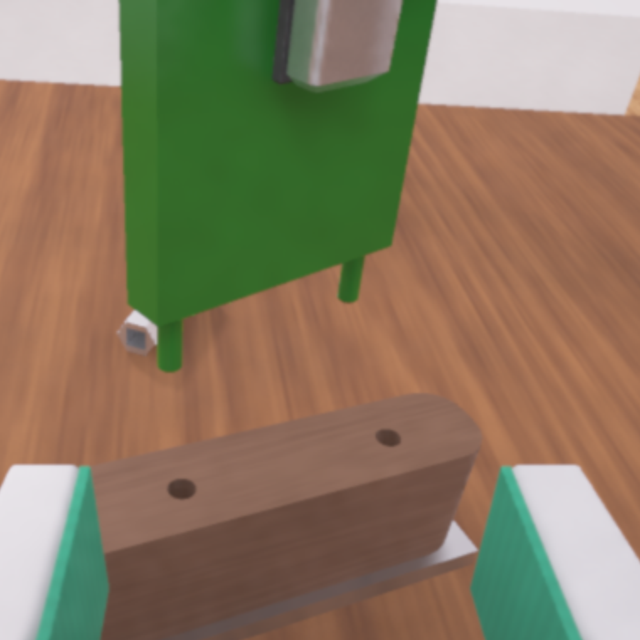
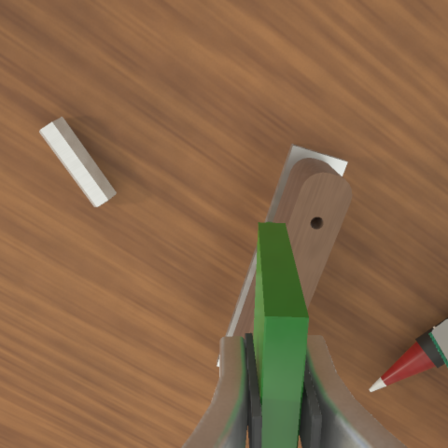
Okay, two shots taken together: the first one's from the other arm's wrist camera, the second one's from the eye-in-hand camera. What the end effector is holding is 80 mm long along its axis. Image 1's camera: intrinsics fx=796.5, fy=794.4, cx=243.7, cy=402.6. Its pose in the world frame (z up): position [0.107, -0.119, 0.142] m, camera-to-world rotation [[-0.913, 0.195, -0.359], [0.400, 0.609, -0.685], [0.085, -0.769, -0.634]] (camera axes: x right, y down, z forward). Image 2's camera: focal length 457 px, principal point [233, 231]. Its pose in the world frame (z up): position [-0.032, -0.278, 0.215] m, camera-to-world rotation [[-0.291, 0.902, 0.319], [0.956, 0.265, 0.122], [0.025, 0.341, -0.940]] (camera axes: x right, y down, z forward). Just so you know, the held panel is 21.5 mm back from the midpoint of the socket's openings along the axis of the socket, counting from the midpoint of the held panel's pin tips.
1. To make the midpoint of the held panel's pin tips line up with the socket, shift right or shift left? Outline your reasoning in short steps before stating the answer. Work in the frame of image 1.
Tip at [265, 331], socket at [290, 461]
Gap along the axis ≈ 21.5 mm
Pushed straight in, it lands at [255, 410]
Its miss has a component of 41.7 px left
Scale that way ≈ 4.67 px/mm
Offset = 41.7 / 4.67 = 8.9 mm
So: Right
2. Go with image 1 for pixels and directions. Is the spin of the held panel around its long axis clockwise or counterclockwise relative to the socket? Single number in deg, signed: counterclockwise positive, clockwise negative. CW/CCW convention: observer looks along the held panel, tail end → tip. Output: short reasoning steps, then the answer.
Across its tip, its midline runs from [159, 371] to [354, 296]
Matched to the socket, that would run from [142, 353] to [374, 311]
So it's rolled about 16° counterclockwise
So: 16
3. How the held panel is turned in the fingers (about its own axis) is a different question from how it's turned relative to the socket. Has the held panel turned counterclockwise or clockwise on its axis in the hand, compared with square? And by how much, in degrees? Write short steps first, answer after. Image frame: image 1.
Across its tip, its midline runs from [159, 371] to [354, 296]
Square in the fingers, that would run from [161, 373] to [352, 295]
So it's rolled about 1° clockwise
So: Clockwise, 1°
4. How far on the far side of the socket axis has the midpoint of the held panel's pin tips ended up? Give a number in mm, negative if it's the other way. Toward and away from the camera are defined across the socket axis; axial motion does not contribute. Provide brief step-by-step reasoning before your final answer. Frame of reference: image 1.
Image 1: tip at [265, 331], socket at [290, 461]
Image 2: tip at [266, 283], socket at [298, 271]
Let g be the gap along the axis, d the offset away from image 1's camera, and s the offset to the right in image 1
s ≈ -8.9 mm
In image 1 it looks 25.5 mm out along the axis: 0.73 g + 0.68 d + 0.03 s = 25.5
In image 2 it looks 0.2 mm out along the axis: 0.45 g - 0.83 d - 0.32 s = 0.2
Solving: g = 21.5 mm, d = 14.8 mm
So: 14.8
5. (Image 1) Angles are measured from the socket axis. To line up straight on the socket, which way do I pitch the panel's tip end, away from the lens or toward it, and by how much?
Away from the lens, 3°
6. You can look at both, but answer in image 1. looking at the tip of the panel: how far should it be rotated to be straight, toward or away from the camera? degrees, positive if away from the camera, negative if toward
+3°
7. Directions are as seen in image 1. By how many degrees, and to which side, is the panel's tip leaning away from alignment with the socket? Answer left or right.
2 degrees, right
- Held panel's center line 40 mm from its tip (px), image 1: [283, 135]
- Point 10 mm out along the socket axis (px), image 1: [296, 425]
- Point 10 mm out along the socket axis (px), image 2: [302, 281]
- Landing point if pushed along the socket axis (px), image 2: [261, 261]
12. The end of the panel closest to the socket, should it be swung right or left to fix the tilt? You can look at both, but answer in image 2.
It should be swung left.
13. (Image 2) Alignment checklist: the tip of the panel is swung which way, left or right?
right
